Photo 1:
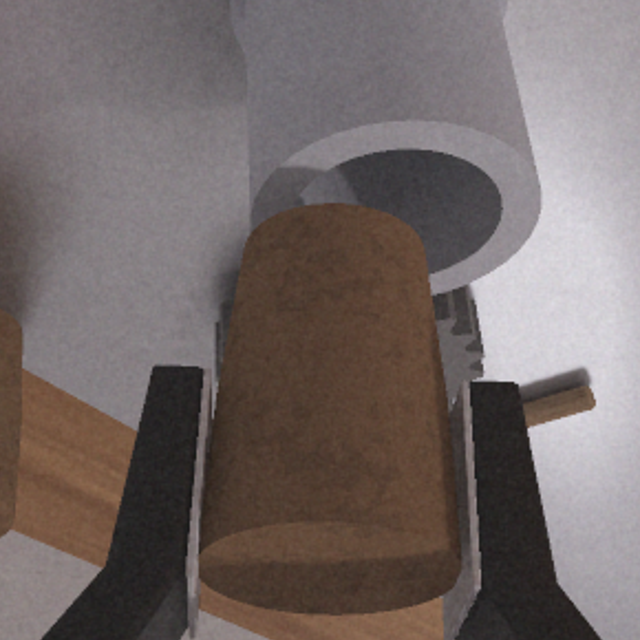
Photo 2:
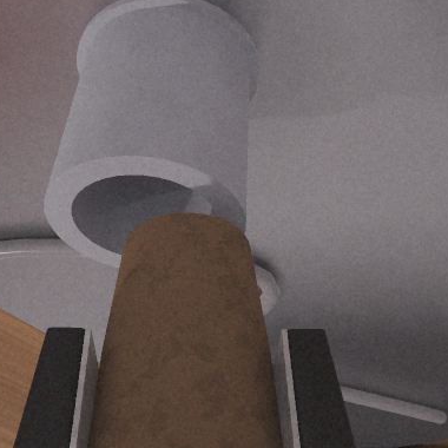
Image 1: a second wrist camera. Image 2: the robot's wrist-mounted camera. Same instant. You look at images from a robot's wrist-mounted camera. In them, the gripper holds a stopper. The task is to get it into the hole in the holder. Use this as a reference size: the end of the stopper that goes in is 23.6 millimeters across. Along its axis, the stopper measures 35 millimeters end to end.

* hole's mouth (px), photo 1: (396, 219)
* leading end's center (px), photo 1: (334, 256)
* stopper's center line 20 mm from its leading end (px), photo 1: (331, 422)
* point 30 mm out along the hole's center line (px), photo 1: (426, 460)
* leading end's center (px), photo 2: (187, 251)
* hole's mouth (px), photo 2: (144, 220)
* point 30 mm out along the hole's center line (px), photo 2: (115, 410)
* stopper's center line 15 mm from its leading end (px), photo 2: (186, 341)
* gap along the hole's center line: 5.2 mm
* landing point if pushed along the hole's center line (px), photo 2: (189, 224)
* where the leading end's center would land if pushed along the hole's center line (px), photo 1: (331, 219)

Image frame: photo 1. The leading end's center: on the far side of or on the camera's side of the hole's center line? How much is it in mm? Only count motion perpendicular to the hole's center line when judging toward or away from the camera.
1.2 mm to the camera's side

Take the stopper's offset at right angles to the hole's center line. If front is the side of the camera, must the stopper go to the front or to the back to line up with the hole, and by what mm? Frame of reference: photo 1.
To the back, 1.2 mm.

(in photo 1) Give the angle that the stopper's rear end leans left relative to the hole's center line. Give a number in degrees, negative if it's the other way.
5

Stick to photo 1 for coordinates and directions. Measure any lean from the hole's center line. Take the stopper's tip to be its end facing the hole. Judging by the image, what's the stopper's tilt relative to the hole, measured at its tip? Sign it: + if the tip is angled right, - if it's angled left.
5°

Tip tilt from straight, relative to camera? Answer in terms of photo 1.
2° toward the camera.

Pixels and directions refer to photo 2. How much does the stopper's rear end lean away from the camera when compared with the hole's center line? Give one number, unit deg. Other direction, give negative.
-3

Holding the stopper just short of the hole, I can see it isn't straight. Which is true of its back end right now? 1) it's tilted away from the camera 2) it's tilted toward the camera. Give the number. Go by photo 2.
2
